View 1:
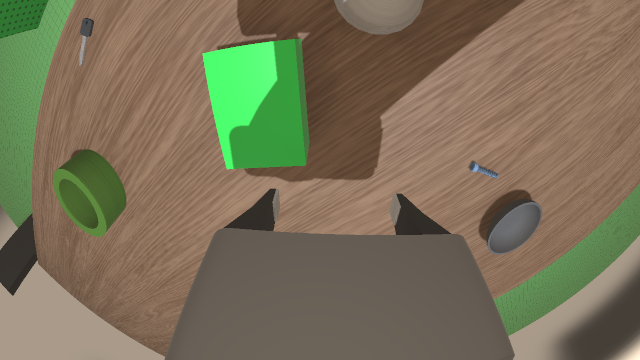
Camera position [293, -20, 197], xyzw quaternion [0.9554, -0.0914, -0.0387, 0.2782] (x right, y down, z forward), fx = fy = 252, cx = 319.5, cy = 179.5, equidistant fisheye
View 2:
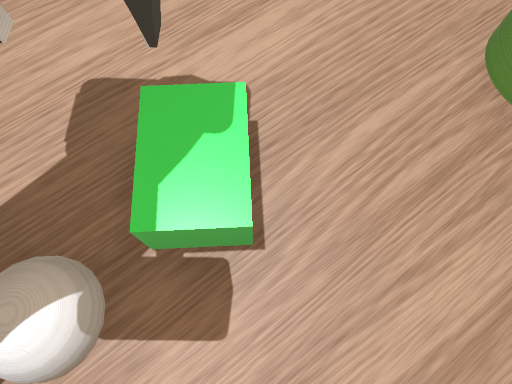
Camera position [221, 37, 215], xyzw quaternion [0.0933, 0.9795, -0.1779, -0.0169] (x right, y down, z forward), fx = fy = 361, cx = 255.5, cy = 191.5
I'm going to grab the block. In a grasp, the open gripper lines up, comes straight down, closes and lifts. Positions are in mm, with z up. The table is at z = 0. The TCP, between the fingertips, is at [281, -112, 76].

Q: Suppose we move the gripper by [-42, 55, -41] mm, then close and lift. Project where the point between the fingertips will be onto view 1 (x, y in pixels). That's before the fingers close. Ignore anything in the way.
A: [258, 107]

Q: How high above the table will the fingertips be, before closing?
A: 34 mm

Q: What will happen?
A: It's held firmly, and lifts cleanly.

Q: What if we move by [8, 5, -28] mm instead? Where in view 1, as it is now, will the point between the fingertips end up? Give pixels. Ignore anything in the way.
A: [345, 167]

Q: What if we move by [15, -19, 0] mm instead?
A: [363, 219]

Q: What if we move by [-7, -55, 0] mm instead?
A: [337, 259]

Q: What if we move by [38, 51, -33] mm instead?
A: [379, 93]
